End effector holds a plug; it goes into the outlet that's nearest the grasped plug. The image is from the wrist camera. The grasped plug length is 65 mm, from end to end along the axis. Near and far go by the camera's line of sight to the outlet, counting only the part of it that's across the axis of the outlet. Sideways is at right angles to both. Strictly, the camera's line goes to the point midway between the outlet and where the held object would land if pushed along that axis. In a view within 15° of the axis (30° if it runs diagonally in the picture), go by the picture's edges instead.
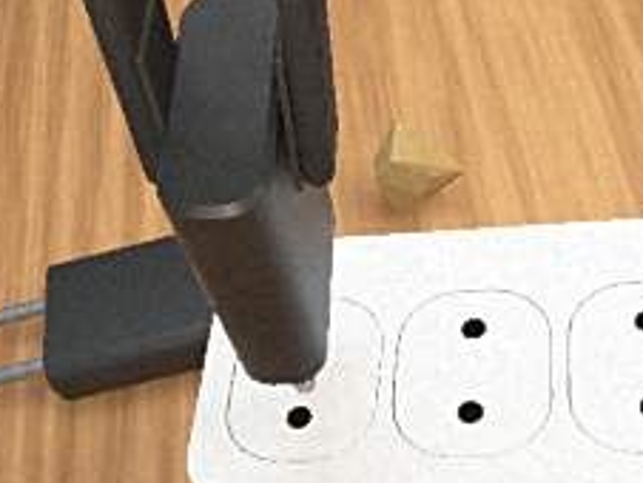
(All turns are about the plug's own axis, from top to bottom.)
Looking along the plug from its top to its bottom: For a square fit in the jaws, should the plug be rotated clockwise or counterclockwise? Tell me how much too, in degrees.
0°
